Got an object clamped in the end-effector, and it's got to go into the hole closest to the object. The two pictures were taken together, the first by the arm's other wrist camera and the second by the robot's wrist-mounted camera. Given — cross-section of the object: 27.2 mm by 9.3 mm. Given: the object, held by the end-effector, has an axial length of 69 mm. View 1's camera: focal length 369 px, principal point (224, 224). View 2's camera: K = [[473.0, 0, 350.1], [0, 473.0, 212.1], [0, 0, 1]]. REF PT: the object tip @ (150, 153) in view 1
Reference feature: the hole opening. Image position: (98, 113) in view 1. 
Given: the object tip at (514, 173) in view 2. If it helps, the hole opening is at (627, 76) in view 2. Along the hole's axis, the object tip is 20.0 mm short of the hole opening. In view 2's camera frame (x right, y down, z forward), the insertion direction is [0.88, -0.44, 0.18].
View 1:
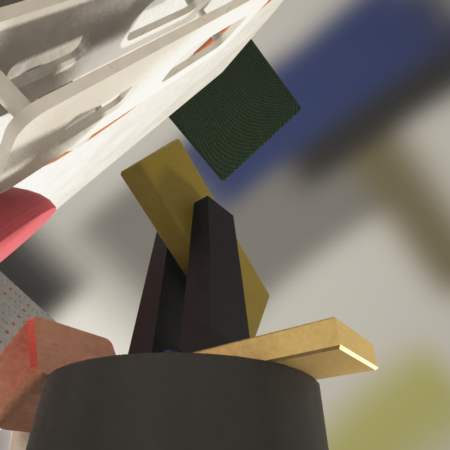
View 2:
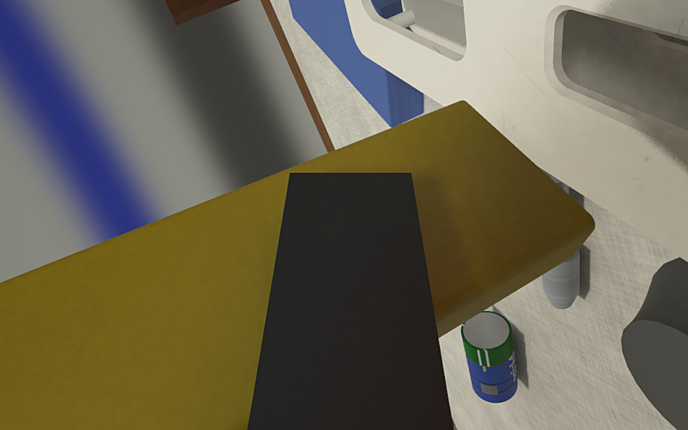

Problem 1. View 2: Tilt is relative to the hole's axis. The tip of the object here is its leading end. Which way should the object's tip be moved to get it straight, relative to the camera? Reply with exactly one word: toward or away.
toward

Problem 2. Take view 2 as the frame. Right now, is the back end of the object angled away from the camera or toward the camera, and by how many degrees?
Toward the camera, 10 degrees

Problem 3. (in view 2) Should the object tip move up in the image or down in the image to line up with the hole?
Up

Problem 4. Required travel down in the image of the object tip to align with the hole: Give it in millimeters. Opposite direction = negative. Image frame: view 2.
-5.1

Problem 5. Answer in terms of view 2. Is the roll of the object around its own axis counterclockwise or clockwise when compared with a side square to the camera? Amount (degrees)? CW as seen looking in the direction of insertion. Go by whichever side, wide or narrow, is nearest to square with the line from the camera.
Counterclockwise, 27 degrees

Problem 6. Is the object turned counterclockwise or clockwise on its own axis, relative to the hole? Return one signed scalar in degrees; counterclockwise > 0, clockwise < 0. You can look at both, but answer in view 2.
-18

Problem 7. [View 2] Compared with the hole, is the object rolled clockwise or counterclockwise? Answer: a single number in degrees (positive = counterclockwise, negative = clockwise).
-18

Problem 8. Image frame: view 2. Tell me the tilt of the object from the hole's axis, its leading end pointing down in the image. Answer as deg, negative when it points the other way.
2

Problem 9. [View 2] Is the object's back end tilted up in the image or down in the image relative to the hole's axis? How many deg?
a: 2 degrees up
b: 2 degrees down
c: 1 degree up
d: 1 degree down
a

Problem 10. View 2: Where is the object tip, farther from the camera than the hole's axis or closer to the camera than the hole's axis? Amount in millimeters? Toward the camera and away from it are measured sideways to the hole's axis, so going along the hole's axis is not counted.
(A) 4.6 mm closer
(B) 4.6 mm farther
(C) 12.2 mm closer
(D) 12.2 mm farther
B

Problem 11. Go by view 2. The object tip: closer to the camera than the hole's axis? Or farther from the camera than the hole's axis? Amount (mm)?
Farther, 4.6 mm

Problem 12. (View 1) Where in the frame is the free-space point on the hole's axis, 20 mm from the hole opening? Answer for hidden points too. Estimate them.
(141, 162)

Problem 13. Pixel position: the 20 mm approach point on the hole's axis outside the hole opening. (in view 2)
(513, 133)

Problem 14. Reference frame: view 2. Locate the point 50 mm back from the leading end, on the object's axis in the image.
(178, 338)

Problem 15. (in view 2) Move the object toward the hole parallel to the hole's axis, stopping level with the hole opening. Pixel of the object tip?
(621, 118)

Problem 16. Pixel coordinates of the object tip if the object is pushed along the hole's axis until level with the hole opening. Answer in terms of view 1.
(106, 102)
